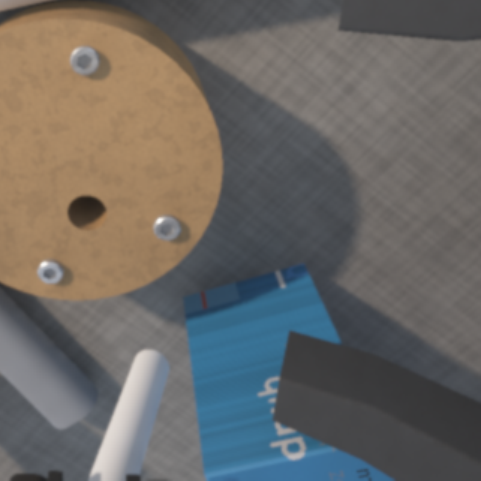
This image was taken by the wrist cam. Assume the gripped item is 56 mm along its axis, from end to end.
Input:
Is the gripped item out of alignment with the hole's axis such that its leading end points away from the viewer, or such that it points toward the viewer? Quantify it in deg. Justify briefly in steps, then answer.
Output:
If it were straight, the gripped item would be seen about 41° from end-on
It's seen about 35° from end-on
Its rear end leans 41 - 35 = 6° toward the viewer, so its leading end points away from the viewer
Final answer: away, 6°

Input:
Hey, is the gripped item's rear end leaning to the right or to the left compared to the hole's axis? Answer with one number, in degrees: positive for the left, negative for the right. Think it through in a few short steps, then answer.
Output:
Leading end at (151, 365)
30 mm back along its center line: (120, 459)
If it were straight, that would be at (155, 480)
The difference has a component of 36.1 px to the left
At about 5.44 px/mm, that's 36.1 / 5.44 = 6.6 mm
Its rear end leans asin(6.6 / 30) = 13° that way, so its leading end points to the right
Final answer: 13

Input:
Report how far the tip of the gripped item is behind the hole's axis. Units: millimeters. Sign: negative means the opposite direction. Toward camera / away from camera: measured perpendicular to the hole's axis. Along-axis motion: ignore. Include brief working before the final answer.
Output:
Leading end at (151, 365), hole at (87, 213)
Gap along the axis ≈ 2.5 mm
Pushed straight in, it lands at (151, 357)
Its miss has a component of 140.3 px away from the viewer
Scale that way ≈ 3.76 px/mm
Offset = 140.3 / 3.76 = 37.3 mm
Final answer: 37.3

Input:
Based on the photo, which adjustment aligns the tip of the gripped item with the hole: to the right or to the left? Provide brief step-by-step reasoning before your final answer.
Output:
Leading end at (151, 365), hole at (87, 213)
Gap along the axis ≈ 2.5 mm
Pushed straight in, it lands at (151, 357)
Its miss has a component of 70.0 px to the right
Scale that way ≈ 4.45 px/mm
Offset = 70.0 / 4.45 = 15.7 mm
Final answer: left
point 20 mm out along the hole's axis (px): (78, 264)
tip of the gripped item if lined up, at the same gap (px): (86, 218)
